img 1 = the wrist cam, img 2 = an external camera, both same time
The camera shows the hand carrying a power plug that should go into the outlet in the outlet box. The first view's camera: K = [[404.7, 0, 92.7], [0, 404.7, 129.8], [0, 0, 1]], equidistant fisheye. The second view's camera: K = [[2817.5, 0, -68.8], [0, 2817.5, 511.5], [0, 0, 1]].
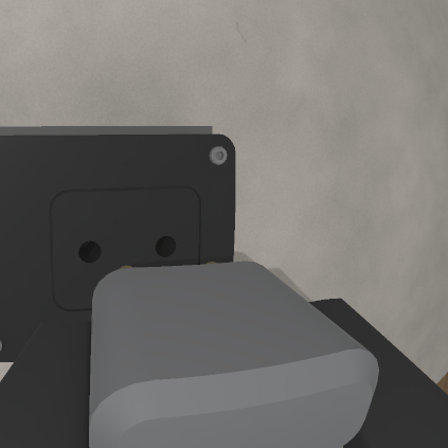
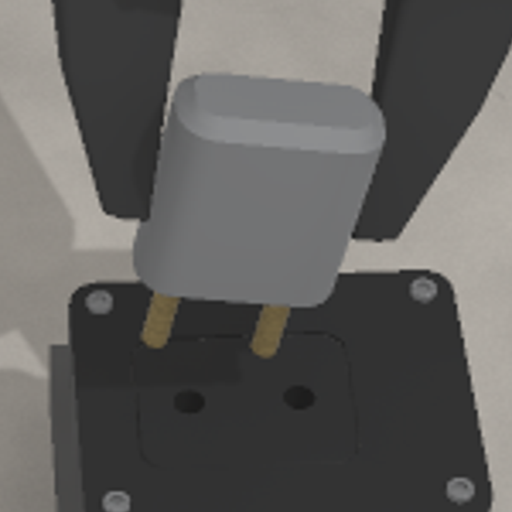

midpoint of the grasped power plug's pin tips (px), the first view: (169, 272)
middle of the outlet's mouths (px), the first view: (128, 249)
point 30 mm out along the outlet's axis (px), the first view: (172, 291)
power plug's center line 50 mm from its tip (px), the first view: (242, 415)
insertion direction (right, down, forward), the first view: [-0.17, 0.04, 0.99]
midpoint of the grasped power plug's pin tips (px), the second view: (208, 344)
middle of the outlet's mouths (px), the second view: (244, 399)
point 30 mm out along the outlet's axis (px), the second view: (254, 279)
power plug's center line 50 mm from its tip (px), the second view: (277, 123)
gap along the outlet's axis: 11 mm
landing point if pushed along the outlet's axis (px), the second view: (205, 387)
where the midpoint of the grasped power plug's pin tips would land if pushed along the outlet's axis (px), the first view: (153, 259)

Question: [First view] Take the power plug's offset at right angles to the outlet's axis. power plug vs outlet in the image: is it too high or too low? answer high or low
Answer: low

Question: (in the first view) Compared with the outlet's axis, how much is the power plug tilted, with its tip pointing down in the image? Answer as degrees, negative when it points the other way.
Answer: -2

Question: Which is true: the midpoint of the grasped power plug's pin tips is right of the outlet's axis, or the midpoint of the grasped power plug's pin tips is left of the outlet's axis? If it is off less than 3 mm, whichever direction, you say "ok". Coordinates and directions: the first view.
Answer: right

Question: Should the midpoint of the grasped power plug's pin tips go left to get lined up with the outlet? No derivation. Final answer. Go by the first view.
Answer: yes

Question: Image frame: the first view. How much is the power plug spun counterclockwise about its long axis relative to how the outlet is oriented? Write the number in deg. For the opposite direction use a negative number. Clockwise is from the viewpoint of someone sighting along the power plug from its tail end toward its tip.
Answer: 0

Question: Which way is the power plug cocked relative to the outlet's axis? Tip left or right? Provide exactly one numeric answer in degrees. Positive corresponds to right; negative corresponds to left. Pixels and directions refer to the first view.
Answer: 10

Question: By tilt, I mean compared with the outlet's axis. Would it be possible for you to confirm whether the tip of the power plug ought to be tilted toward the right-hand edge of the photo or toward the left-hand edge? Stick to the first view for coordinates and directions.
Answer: It ought to be tilted toward the left-hand edge.

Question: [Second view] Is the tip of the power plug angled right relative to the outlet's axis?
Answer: no

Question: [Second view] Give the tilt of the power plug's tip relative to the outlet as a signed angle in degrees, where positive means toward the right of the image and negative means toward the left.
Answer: -10°

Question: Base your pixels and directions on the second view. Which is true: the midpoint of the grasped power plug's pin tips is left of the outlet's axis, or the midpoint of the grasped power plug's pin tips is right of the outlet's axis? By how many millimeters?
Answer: left, 7 mm

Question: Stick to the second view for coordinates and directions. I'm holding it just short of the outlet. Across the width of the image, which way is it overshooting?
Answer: To the left.
